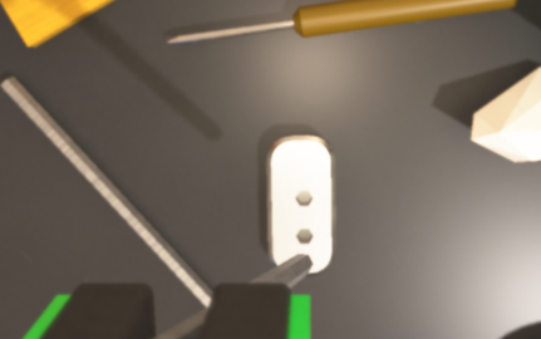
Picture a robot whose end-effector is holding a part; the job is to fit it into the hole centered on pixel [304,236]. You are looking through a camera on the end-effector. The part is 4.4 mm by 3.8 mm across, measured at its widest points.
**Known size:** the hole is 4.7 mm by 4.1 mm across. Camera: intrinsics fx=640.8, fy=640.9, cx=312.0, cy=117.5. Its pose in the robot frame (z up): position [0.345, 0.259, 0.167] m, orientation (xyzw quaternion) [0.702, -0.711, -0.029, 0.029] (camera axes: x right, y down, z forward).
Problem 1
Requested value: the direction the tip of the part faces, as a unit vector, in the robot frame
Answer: [-0.17, -0.18, -0.97]

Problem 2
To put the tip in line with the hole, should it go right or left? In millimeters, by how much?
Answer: 0.2 mm left

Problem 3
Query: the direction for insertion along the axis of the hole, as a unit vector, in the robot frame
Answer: [0.00, 0.00, -1.00]

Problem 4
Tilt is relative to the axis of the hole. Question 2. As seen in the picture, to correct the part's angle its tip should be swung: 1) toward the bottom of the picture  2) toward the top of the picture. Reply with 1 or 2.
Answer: 2

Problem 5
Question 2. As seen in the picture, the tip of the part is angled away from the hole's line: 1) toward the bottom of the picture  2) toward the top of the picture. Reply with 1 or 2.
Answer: 1

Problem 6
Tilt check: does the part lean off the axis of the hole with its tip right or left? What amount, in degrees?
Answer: 10° right

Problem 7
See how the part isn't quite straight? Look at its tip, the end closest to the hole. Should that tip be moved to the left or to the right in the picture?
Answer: Left

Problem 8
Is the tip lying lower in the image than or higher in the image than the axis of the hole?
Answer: Higher

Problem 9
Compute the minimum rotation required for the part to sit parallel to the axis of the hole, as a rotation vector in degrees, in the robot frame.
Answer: [10, -10, 0]
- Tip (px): (303,263)
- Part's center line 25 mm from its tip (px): (272,284)
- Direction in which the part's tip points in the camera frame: [0.18, 0.09, 0.98]
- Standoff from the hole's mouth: 37.0 mm
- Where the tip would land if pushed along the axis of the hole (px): (305,218)
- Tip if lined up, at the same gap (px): (302,286)
